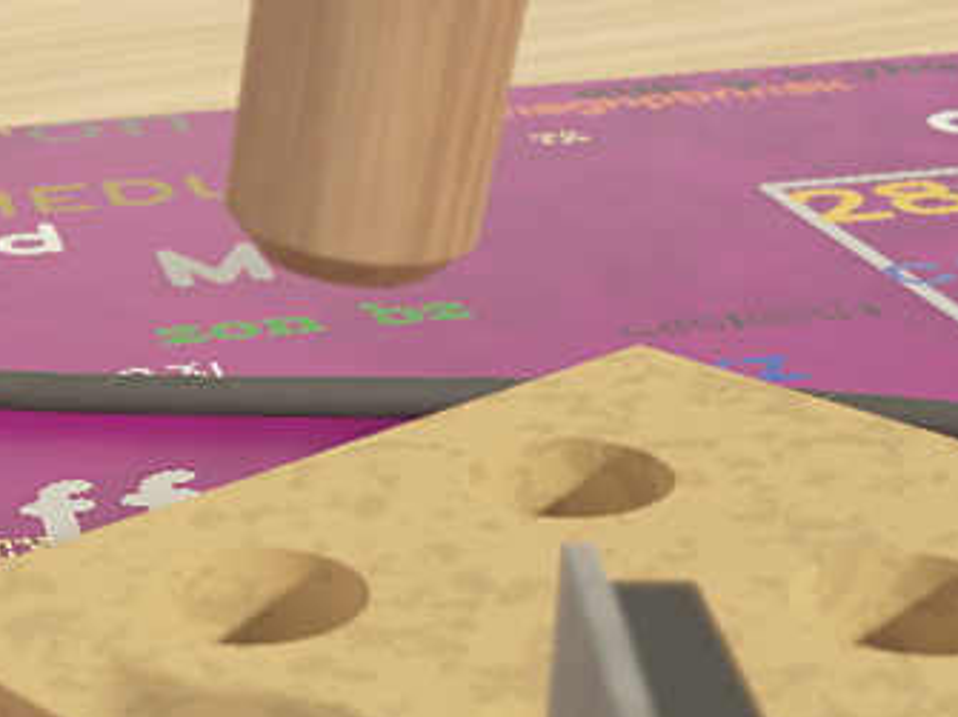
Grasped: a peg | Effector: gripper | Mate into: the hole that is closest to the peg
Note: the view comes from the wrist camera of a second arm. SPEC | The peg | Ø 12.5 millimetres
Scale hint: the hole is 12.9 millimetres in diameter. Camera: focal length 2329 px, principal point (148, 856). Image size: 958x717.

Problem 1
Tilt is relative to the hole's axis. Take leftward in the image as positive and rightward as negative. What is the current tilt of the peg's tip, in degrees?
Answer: 9°
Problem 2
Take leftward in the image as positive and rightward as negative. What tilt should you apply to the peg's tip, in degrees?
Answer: -9°
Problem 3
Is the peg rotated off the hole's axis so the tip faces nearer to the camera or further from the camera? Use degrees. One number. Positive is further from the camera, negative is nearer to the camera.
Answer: 3
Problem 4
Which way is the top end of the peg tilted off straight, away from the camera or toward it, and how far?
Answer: Toward the camera, 3 degrees
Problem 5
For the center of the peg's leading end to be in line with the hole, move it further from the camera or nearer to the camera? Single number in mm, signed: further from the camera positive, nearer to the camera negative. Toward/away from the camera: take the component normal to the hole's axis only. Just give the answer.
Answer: 2
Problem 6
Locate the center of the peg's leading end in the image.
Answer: (345, 254)
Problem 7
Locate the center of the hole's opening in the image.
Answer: (250, 594)
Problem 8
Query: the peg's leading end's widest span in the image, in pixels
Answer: 177
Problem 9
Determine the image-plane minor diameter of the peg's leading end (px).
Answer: 59
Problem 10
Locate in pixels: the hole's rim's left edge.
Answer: (131, 596)
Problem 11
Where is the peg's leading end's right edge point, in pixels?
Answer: (433, 266)
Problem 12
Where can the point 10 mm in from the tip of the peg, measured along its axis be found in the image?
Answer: (380, 47)
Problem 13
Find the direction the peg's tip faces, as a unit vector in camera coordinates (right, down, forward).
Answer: [-0.12, 0.82, 0.56]
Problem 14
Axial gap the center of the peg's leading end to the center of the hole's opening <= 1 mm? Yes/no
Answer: No
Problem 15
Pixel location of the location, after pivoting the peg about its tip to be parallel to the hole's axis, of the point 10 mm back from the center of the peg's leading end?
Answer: (345, 43)
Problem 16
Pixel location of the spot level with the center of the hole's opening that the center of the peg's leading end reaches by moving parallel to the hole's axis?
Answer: (343, 605)
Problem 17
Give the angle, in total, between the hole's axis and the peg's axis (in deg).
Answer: 10
